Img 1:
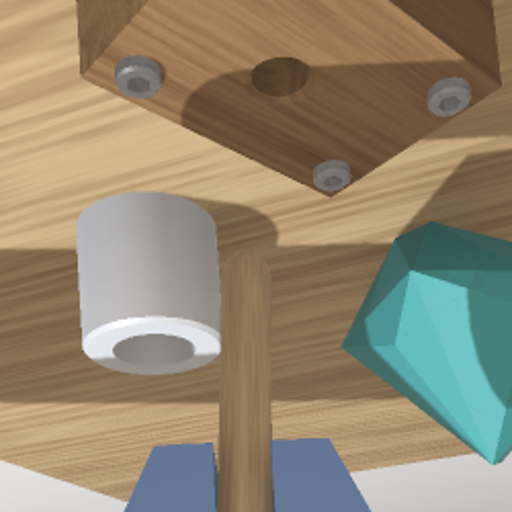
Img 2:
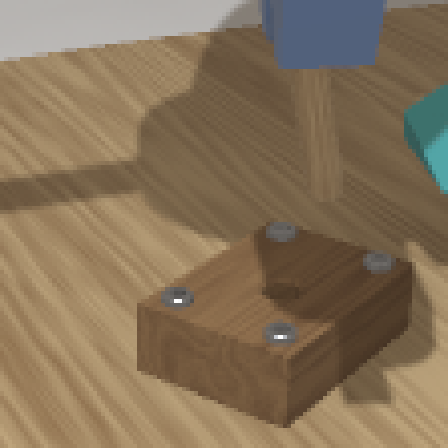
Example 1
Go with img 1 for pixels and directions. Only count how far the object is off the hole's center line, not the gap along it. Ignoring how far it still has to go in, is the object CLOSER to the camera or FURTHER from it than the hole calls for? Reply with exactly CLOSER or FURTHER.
FURTHER
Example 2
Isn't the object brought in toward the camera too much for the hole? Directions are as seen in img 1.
No
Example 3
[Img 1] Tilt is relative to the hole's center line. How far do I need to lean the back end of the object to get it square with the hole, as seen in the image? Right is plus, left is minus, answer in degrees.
4°
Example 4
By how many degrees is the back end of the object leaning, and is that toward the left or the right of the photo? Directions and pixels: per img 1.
4°, toward the left.
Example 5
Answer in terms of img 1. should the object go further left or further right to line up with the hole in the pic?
further right
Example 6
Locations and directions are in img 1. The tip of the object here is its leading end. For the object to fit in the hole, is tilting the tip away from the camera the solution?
No
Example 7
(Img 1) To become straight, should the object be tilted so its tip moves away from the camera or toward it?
It should be tilted so its tip moves toward the camera.
